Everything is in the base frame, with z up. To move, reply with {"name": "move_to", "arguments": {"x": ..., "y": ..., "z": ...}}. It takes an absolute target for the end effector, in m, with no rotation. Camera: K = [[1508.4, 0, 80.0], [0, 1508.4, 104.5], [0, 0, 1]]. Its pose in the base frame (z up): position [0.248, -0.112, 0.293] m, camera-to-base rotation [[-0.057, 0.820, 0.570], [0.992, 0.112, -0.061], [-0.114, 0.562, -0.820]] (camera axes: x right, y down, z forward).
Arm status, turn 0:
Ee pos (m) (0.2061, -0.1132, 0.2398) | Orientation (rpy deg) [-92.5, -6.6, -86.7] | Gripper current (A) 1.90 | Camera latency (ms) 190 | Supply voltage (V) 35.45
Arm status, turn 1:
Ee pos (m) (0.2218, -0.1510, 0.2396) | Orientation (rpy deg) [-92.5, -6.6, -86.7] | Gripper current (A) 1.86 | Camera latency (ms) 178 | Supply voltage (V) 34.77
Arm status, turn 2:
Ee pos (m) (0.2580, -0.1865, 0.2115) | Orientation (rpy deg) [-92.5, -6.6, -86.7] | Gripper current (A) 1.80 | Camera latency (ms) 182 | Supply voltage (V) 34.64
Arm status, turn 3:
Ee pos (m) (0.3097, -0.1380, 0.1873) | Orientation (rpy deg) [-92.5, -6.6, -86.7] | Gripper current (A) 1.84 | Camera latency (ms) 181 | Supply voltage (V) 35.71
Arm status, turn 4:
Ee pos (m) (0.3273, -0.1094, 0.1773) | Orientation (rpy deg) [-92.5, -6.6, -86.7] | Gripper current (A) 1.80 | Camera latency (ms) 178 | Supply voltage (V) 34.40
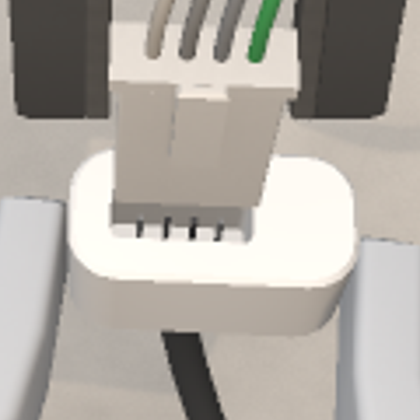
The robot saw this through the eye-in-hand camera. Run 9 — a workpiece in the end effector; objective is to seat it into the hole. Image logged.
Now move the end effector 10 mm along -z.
{"name": "move_to", "arguments": {"x": 0.3273, "y": -0.1094, "z": 0.1673}}
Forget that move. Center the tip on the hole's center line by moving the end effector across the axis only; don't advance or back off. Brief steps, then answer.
Now at (0.3273, -0.1094, 0.1773)
Move by (-0.0010, 0.0001, -0.0019)
x: 0.3273 - 0.0010 = 0.3263
y: -0.1094 + 0.0001 = -0.1093
z: 0.1773 - 0.0019 = 0.1754
Final answer: {"name": "move_to", "arguments": {"x": 0.3263, "y": -0.1093, "z": 0.1754}}
